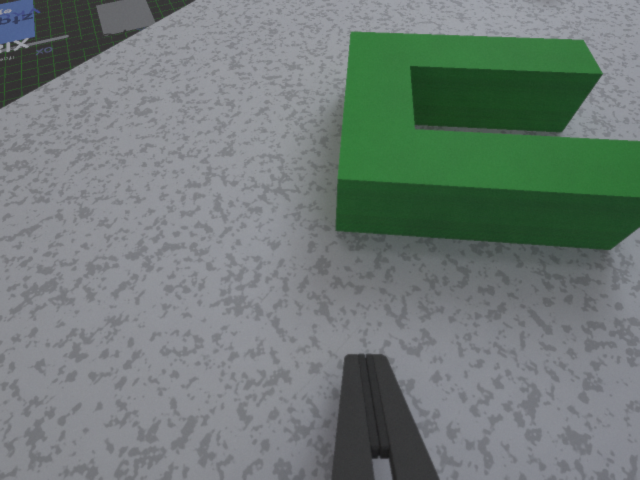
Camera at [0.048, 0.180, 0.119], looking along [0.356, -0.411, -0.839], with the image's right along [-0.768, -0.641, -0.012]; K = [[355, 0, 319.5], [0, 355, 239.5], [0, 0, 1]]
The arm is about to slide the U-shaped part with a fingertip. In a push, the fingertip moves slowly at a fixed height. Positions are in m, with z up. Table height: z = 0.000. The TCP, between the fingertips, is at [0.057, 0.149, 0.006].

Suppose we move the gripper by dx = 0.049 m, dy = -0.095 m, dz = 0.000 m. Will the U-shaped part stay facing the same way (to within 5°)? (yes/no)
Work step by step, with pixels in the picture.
The push goes from [364, 358] to [399, 131].
In the picture, it goes mostly up.
The center of mass is at [451, 128]. Projected to the push's height, it's at [445, 145].
The push's line passes left of the center of mass.
Pushing up, left of the center of mass, turns it clockwise.
Answer: no

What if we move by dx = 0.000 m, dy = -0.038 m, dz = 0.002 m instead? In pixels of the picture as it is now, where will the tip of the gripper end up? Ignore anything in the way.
[428, 272]

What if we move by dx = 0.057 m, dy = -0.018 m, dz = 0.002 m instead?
[272, 223]

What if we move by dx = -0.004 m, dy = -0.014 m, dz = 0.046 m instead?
[440, 260]
